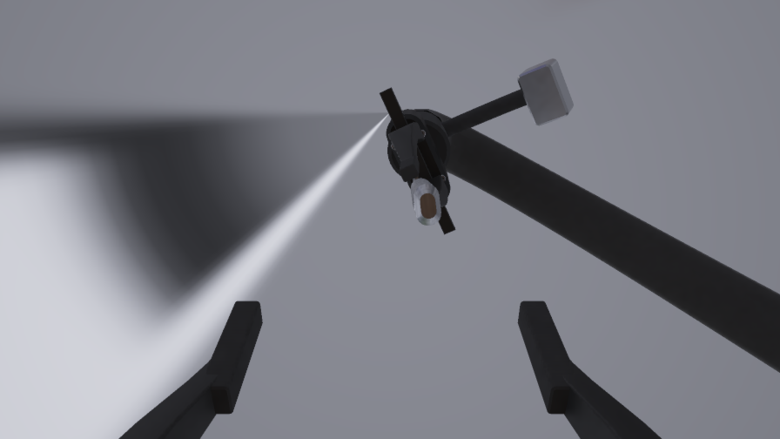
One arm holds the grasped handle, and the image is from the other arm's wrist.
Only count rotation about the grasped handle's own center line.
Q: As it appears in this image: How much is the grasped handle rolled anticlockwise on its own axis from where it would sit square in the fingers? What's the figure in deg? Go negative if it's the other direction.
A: -18
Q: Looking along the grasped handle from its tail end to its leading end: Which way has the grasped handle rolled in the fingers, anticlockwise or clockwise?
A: Anticlockwise
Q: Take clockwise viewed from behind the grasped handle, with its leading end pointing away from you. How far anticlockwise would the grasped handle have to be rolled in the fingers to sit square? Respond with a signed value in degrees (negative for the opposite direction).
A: -18
